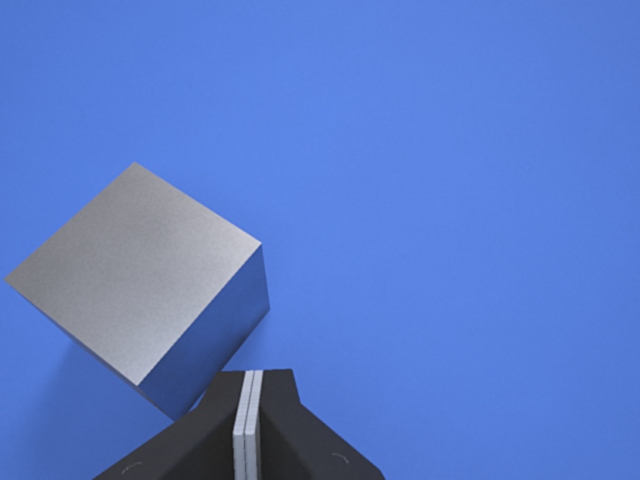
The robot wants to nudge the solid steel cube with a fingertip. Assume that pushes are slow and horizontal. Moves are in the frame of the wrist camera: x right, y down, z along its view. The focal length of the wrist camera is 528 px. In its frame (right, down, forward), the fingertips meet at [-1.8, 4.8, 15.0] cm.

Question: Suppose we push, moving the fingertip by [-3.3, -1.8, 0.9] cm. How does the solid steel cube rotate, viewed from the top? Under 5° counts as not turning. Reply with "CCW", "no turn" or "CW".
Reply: CW

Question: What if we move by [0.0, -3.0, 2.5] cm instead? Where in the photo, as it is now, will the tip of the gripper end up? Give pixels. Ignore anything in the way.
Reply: [265, 295]

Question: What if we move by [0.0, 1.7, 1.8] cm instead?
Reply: [262, 444]

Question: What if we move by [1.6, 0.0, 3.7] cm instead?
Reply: [315, 376]

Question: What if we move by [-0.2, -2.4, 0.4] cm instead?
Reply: [250, 323]

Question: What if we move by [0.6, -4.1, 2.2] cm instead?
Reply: [282, 261]
